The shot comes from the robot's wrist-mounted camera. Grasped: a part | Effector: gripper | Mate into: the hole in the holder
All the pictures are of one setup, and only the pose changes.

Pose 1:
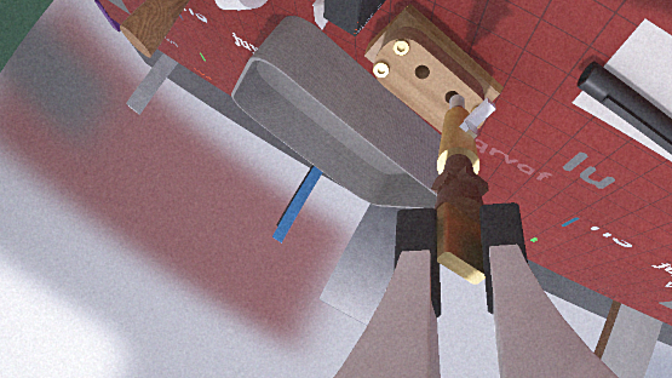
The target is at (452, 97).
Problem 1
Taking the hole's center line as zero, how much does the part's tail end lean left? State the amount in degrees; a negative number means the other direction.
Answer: +0.6
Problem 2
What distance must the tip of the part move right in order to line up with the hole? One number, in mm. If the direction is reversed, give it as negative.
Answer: -2
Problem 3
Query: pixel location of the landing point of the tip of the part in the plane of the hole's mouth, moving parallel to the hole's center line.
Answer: (456, 88)

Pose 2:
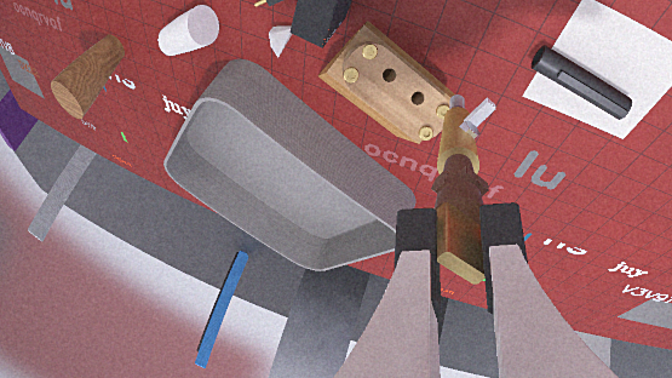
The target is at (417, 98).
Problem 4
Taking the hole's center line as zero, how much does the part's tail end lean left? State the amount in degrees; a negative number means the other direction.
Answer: +16.8
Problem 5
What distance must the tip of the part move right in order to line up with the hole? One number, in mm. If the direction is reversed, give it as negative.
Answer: -10
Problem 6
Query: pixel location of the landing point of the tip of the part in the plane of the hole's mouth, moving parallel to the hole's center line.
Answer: (438, 89)

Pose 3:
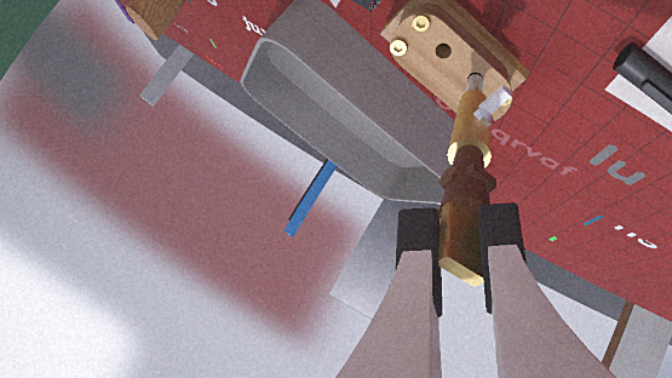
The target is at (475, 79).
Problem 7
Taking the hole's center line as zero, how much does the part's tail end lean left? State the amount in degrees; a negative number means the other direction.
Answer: +3.1
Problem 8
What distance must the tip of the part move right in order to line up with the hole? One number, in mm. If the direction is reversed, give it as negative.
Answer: 0
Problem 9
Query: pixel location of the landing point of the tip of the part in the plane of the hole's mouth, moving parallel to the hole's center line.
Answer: (475, 79)

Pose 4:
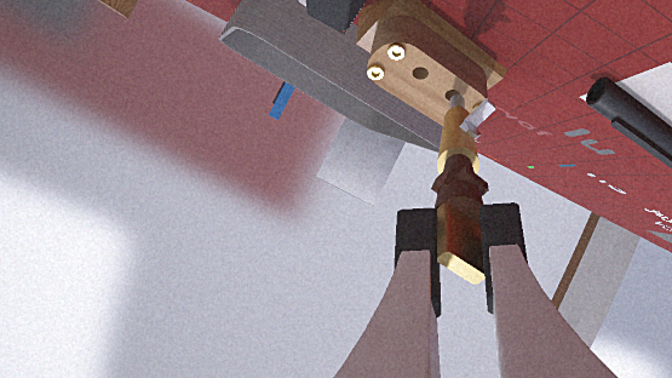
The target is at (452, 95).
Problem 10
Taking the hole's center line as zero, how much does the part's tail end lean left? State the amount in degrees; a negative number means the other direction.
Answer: +0.5
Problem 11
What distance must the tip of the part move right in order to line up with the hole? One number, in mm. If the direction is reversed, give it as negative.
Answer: -2
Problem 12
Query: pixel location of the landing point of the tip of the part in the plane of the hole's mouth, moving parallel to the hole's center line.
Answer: (457, 95)

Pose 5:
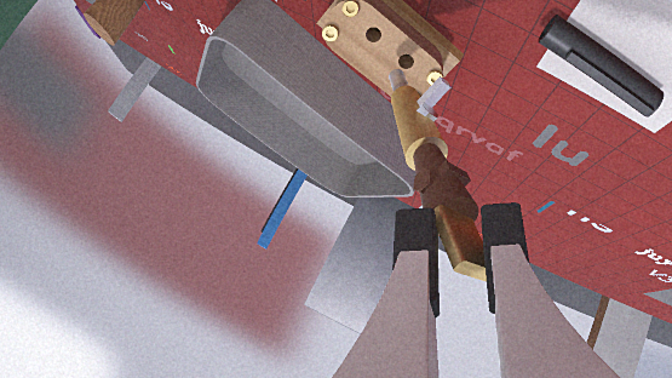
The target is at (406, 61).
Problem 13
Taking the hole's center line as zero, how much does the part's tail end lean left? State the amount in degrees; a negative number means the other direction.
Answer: -15.1
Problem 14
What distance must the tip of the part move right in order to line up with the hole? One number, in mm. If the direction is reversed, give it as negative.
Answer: +3
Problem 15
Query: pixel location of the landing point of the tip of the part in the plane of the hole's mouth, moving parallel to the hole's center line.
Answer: (398, 66)

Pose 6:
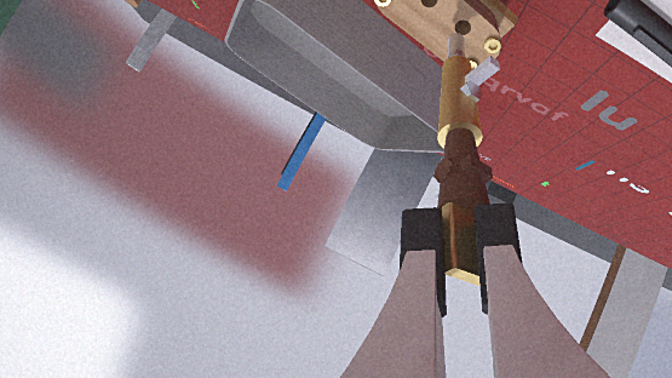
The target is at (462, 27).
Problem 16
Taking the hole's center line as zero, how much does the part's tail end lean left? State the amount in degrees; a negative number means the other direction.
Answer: -0.2
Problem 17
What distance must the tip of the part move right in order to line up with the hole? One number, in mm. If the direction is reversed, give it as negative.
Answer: +3
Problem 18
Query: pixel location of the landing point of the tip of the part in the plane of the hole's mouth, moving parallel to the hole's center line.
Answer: (456, 30)

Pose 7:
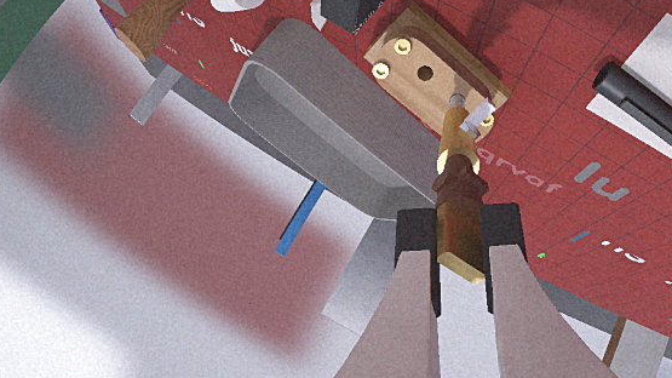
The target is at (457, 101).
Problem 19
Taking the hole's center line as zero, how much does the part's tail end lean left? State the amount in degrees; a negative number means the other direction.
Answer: 0.0
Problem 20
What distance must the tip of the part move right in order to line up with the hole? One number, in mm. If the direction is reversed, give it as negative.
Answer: 0
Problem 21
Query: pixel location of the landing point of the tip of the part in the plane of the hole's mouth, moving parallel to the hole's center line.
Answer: (457, 101)

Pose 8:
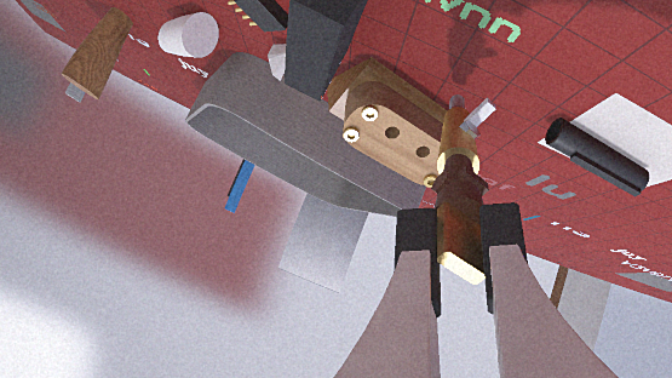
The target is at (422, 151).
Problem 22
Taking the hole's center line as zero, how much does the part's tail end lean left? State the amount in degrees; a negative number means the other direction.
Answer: +7.3
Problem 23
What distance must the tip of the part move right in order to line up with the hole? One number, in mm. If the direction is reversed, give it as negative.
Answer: -18
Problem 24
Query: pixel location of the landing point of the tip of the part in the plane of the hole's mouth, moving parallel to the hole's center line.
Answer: (455, 96)
